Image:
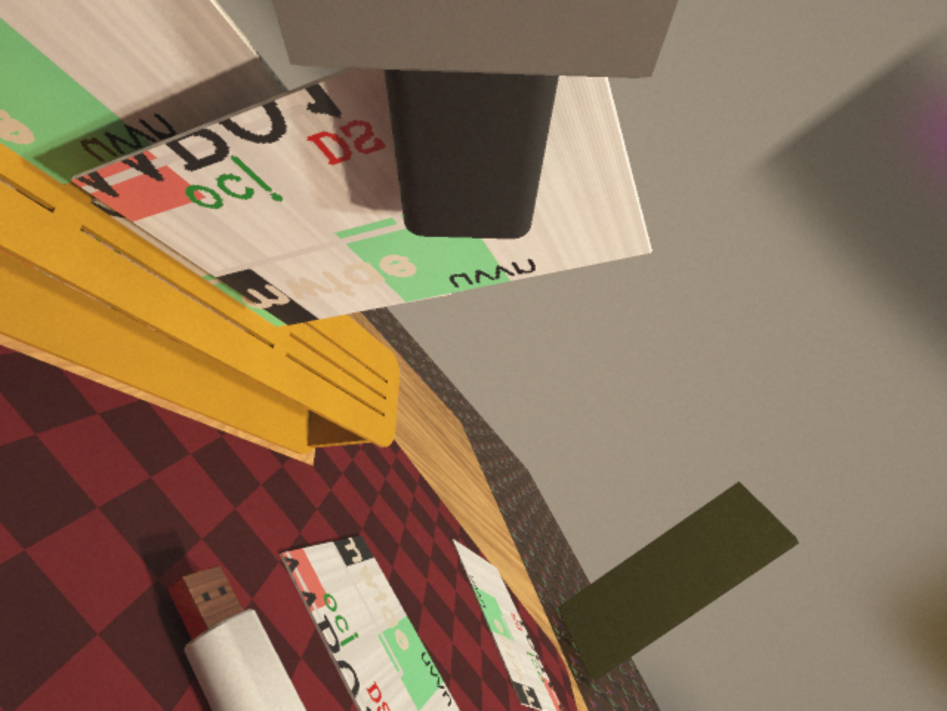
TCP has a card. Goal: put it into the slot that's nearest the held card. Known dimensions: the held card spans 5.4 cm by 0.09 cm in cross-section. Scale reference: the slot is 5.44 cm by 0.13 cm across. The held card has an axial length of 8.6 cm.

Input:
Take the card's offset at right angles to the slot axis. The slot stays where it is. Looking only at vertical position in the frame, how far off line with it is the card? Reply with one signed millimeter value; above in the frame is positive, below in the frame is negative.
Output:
+6 mm
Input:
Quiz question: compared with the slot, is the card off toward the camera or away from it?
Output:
Toward it
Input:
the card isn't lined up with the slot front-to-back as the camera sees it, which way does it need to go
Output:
back, away from the camera
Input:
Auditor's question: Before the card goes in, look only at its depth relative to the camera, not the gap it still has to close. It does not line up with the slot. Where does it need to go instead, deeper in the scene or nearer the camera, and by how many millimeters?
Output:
Deeper in the scene, 7 mm
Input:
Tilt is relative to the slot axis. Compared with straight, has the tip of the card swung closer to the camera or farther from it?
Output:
farther
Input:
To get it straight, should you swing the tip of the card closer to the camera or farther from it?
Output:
closer
